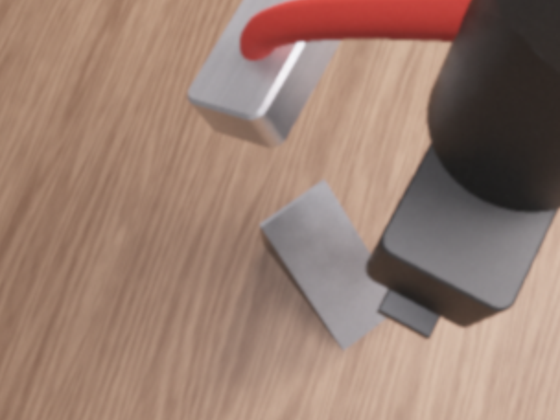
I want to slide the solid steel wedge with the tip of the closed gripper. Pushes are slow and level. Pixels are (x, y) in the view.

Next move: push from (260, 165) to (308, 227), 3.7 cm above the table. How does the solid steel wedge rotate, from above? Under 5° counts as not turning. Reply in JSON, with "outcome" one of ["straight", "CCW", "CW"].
{"outcome": "straight"}
